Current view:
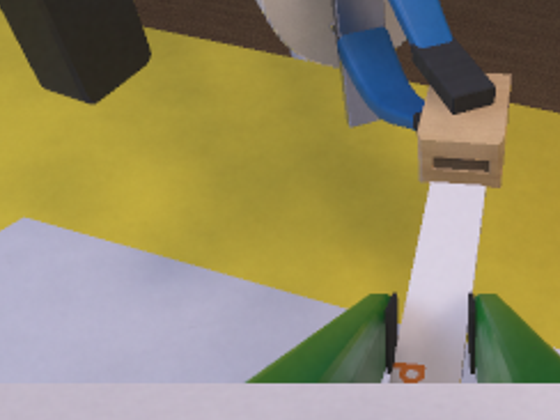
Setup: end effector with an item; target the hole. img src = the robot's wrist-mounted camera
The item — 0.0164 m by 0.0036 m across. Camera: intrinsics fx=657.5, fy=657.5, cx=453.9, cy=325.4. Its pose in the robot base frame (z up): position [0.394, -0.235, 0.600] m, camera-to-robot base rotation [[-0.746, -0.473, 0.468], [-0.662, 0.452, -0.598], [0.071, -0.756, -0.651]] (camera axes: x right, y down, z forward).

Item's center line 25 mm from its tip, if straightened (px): (448, 245)
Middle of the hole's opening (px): (460, 165)

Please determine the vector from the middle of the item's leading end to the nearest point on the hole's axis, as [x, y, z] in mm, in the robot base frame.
[-0.3, 0.6, 4.1]
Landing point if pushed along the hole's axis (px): (460, 176)
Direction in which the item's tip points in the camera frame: [0.11, -0.79, 0.61]

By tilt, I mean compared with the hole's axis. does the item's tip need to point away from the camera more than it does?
yes

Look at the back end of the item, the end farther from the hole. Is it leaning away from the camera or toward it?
Away

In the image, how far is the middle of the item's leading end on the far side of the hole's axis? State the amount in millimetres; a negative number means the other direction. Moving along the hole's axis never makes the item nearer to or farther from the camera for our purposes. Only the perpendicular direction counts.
4

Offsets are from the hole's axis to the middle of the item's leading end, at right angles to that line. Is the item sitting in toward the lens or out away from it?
out

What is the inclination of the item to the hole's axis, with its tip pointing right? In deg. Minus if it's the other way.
0
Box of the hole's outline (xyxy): [432, 157, 488, 172]

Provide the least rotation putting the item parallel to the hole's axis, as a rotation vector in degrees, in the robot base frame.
[2, 1, 0]
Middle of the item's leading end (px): (458, 187)
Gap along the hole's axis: 5 mm
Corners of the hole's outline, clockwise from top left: (432, 157), (488, 161), (488, 172), (433, 168)
